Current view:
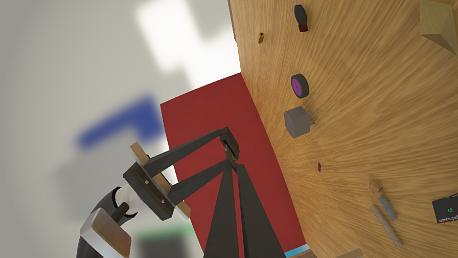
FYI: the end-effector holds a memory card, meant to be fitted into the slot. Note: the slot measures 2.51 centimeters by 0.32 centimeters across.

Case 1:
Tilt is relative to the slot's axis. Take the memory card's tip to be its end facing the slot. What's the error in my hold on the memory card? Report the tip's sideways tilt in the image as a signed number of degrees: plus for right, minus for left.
-5°

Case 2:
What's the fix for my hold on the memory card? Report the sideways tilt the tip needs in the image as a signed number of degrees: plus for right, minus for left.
5°

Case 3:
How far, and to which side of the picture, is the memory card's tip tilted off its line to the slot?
5° to the left

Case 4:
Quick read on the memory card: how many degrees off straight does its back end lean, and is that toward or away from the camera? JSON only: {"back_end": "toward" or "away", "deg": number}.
{"back_end": "away", "deg": 4}

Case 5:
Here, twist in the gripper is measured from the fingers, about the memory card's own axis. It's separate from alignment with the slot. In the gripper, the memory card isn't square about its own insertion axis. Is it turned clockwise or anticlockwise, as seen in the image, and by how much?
anticlockwise, 31°
